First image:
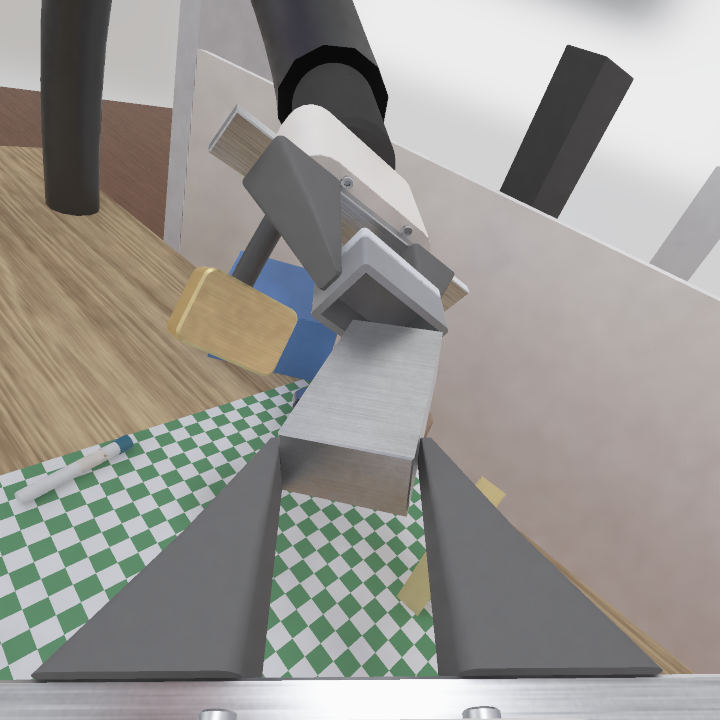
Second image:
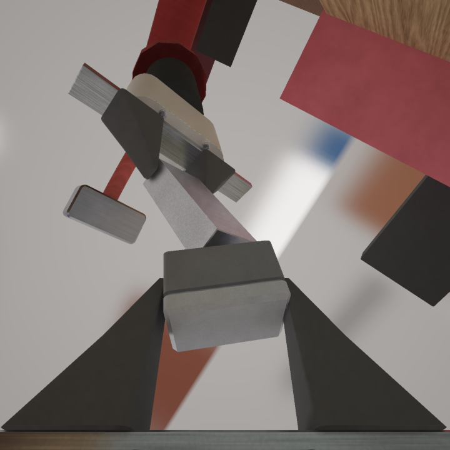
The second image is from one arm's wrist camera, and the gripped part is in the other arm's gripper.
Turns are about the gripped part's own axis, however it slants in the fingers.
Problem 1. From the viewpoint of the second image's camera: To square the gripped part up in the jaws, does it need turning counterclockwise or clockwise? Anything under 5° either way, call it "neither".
neither
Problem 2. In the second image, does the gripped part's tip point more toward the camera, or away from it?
toward
